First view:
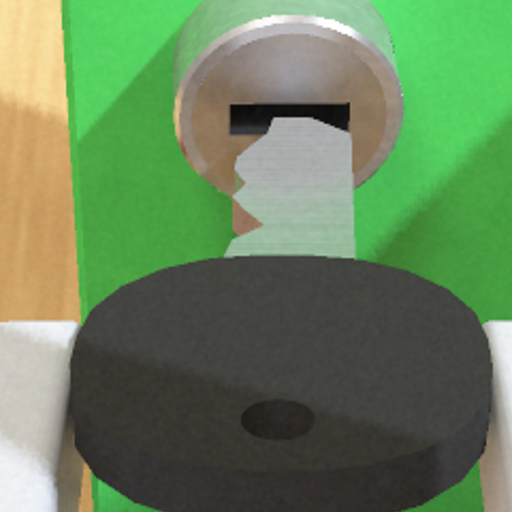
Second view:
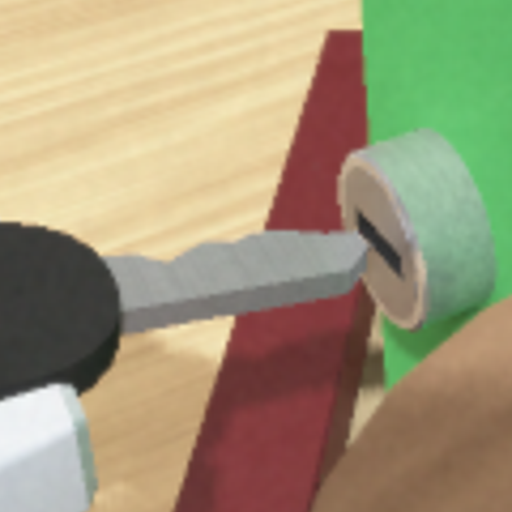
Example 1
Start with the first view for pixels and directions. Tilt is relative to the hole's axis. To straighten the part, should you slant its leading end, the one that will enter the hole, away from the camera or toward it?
toward
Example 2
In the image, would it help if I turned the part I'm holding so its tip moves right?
No
